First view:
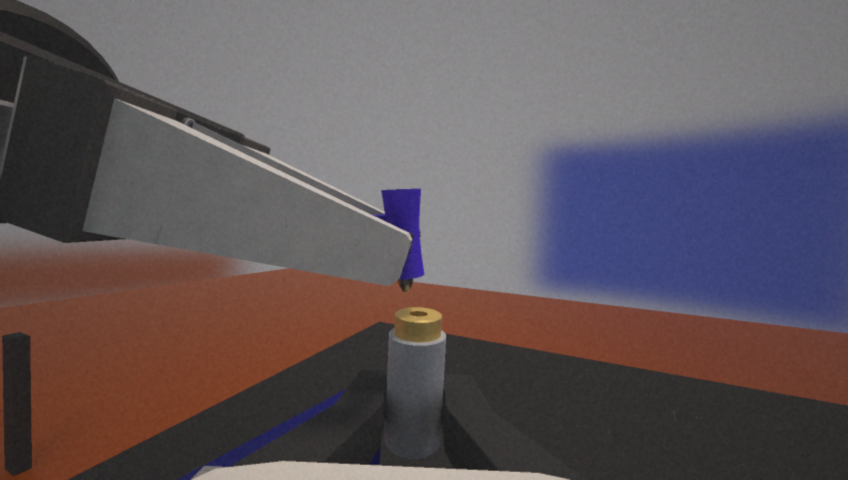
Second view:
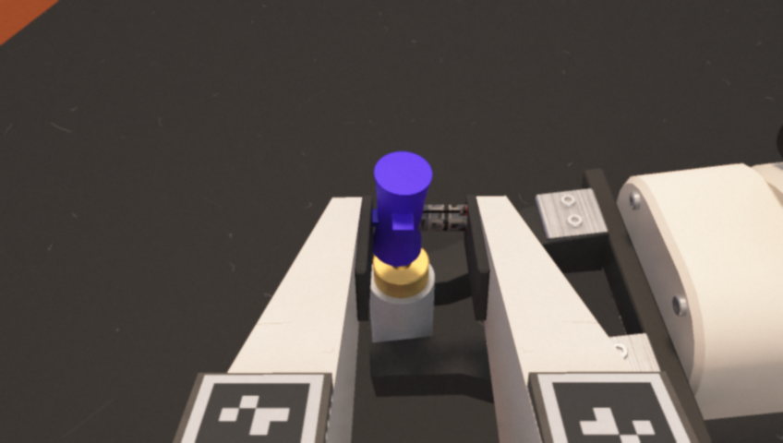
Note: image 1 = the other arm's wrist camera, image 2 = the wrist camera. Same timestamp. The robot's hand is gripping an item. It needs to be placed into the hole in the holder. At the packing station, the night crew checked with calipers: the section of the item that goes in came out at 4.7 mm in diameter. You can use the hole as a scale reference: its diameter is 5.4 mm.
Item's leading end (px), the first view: [406, 290]
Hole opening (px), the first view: [418, 313]
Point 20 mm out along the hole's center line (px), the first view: [421, 245]
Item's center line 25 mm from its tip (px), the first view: [401, 206]
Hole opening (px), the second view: [400, 261]
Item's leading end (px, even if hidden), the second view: [395, 258]
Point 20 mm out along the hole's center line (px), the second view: [400, 204]
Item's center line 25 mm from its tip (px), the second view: [401, 188]
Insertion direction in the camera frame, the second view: [0.02, 0.68, 0.74]
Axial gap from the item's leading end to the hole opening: 6 mm
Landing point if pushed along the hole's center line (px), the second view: [396, 274]
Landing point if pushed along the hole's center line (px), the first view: [405, 311]
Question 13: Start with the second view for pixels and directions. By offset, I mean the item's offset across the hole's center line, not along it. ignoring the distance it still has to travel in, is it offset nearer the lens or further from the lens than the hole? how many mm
nearer the lens, 4 mm
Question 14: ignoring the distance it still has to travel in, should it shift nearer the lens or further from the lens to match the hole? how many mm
further from the lens, 4 mm
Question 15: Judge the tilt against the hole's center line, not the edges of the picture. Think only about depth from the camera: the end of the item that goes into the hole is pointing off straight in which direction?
Away from the camera
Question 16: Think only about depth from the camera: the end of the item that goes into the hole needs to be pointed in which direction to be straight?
Toward the camera
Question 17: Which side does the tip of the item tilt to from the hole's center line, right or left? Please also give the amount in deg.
Left, 4°
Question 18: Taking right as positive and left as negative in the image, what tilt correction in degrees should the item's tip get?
4°
